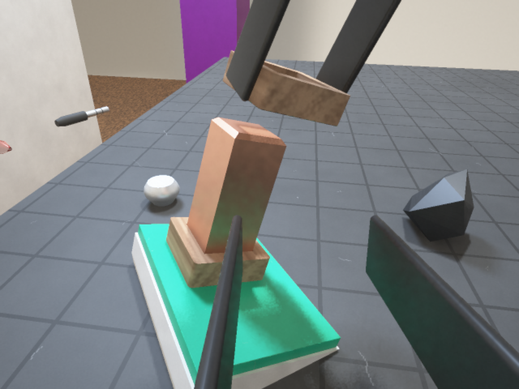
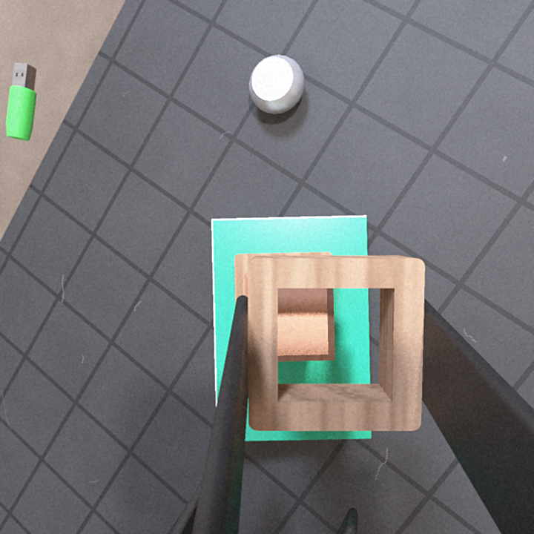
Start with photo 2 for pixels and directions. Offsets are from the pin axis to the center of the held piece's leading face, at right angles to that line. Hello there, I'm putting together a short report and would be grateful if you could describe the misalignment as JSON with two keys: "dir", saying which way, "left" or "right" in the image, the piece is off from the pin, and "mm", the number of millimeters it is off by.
{"dir": "right", "mm": 9}
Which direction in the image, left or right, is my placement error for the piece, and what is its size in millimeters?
Right, 9 mm
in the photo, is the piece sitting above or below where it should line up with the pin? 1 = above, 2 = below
2
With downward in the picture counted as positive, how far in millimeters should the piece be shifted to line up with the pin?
-2 mm
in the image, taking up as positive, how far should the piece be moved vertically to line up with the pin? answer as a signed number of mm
+2 mm
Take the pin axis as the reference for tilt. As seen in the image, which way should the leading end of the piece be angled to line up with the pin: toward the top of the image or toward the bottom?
bottom
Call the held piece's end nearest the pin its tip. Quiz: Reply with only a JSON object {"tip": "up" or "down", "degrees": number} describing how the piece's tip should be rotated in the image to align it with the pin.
{"tip": "down", "degrees": 3.7}
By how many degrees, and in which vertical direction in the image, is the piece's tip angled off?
3.7° up
